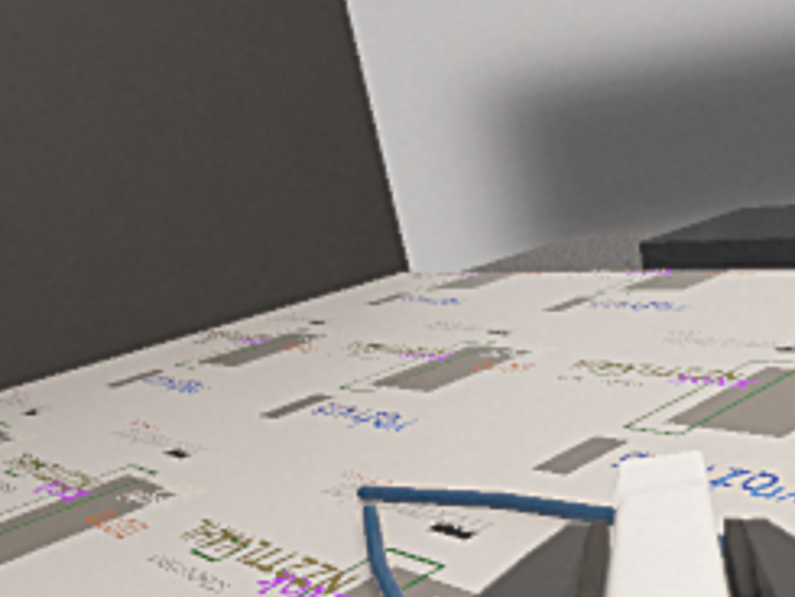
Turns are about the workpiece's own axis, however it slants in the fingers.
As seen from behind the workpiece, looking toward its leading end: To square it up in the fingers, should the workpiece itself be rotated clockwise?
Yes

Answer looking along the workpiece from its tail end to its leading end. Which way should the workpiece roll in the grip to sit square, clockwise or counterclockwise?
Clockwise
